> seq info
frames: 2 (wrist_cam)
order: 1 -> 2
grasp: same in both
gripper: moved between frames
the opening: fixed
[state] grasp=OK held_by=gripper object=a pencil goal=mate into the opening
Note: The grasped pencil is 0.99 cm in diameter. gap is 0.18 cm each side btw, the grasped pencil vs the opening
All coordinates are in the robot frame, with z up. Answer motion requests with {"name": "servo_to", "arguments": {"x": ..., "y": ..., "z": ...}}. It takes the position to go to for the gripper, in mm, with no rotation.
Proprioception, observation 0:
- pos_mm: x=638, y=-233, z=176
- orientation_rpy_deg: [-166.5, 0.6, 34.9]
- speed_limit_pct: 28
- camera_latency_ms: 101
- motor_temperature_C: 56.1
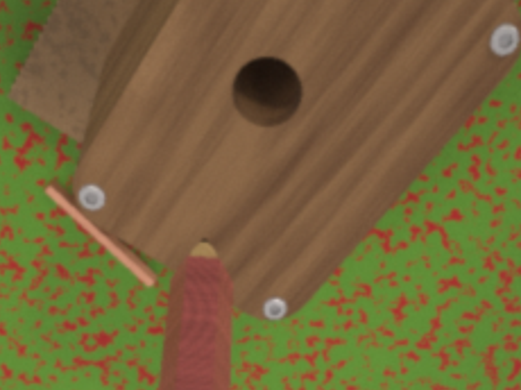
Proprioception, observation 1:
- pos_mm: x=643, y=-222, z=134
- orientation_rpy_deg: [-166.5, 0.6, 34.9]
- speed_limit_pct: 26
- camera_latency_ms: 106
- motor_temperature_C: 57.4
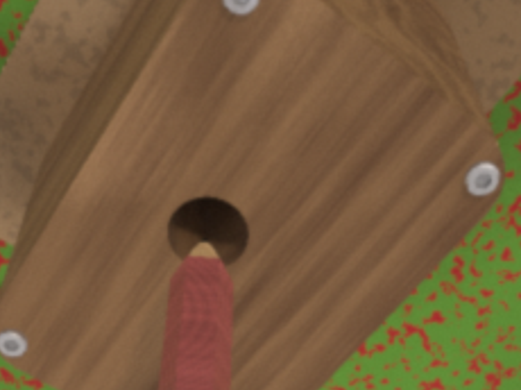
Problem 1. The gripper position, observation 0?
x=638, y=-233, z=176
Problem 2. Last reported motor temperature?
57.4 C
